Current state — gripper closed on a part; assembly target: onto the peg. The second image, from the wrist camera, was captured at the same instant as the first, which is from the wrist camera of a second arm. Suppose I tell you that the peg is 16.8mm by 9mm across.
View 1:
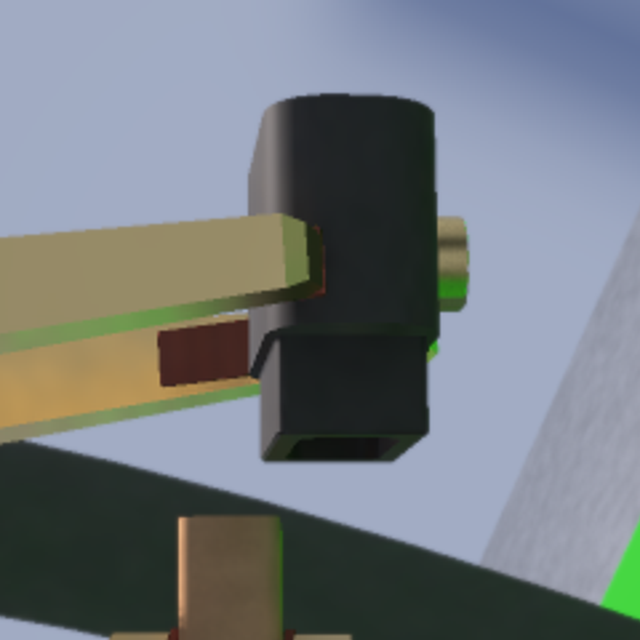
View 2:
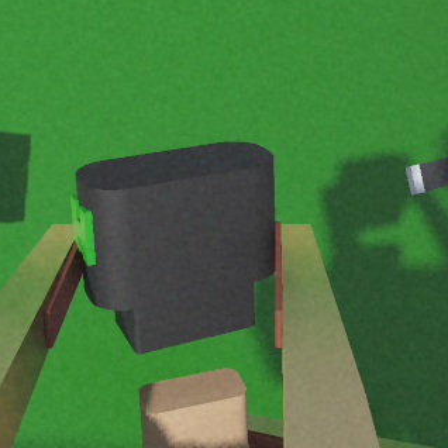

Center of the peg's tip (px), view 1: (232, 523)
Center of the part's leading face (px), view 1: (340, 449)
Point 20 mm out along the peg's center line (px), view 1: (231, 313)
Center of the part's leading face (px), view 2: (184, 323)
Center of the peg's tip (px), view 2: (192, 389)
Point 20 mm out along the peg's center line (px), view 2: (187, 277)
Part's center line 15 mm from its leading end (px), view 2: (180, 242)
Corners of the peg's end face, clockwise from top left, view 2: (136, 386), (233, 366), (249, 394), (147, 415)
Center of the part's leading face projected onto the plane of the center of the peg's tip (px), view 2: (186, 357)
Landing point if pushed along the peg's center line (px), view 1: (341, 520)

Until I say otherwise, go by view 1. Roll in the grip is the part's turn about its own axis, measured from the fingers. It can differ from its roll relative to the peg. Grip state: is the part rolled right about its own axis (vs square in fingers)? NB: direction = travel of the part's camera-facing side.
Yes

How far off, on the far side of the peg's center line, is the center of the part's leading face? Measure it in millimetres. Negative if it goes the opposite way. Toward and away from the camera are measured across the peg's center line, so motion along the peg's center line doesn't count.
-2

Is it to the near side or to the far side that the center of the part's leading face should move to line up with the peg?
Far side

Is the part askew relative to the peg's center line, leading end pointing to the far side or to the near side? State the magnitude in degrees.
0°

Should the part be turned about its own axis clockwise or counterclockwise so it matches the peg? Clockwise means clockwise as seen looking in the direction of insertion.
Clockwise

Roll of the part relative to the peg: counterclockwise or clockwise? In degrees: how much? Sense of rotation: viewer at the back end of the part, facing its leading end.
6° counterclockwise

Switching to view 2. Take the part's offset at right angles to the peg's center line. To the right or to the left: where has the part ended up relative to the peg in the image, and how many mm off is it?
To the left, 1 mm

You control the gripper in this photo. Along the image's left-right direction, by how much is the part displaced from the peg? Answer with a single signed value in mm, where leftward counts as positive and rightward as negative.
+1 mm
